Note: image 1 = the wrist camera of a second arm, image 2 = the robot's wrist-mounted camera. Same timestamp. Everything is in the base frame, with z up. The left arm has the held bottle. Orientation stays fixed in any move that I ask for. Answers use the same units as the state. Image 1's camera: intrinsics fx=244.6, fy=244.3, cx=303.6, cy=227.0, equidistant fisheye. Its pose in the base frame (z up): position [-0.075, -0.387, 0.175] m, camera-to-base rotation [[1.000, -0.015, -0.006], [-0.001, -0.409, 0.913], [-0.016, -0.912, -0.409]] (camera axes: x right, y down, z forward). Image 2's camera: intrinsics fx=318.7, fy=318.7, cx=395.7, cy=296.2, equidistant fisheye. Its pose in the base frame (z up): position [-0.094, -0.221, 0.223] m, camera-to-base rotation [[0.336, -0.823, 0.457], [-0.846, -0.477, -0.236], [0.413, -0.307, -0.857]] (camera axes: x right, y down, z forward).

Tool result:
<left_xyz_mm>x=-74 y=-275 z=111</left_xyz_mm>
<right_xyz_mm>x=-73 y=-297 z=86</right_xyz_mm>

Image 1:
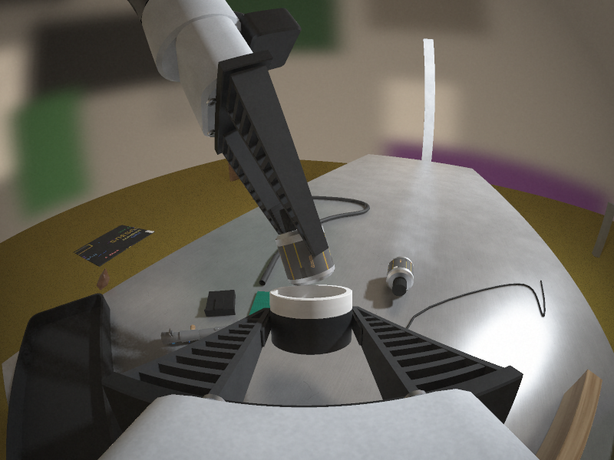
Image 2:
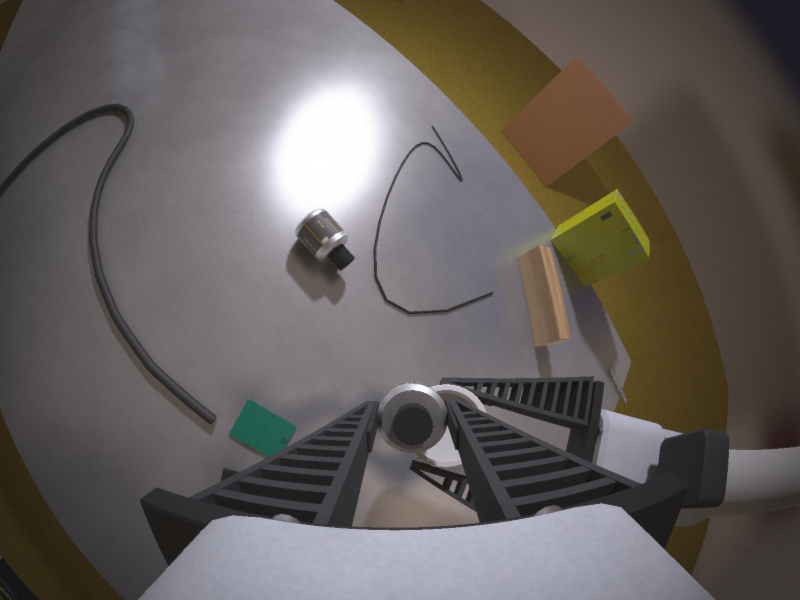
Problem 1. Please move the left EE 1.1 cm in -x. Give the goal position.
x=-85 y=-275 z=111
